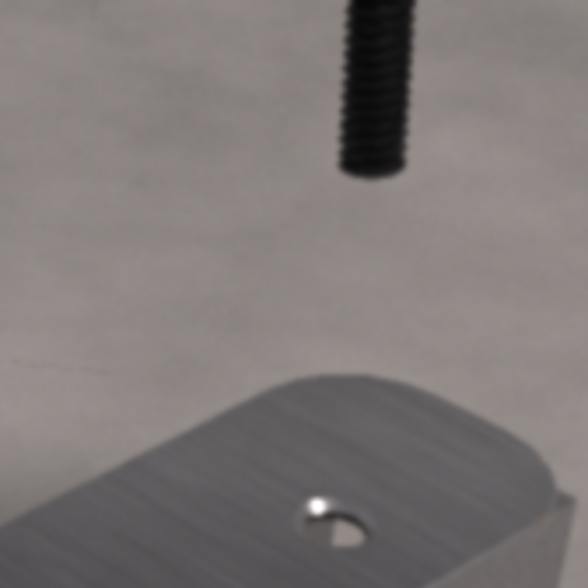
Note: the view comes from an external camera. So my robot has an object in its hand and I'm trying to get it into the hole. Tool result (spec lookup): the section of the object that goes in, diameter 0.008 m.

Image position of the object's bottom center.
(371, 168)
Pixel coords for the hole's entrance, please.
(334, 522)
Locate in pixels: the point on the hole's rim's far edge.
(337, 504)
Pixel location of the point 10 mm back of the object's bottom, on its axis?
(376, 82)
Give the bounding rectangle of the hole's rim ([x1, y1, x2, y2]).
[301, 504, 368, 541]
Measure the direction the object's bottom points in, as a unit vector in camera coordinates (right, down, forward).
[0.05, 0.82, 0.57]
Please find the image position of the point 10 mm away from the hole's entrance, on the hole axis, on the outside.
(344, 454)
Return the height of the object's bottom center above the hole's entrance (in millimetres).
47.9
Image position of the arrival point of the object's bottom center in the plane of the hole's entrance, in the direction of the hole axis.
(321, 519)
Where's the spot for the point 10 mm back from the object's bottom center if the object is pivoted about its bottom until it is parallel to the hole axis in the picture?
(383, 85)
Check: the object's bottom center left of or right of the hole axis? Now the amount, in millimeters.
1.7 mm left
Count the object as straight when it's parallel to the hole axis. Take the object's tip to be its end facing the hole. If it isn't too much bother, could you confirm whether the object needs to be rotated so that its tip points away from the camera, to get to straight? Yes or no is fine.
Yes
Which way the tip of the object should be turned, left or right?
It should be turned to the left.
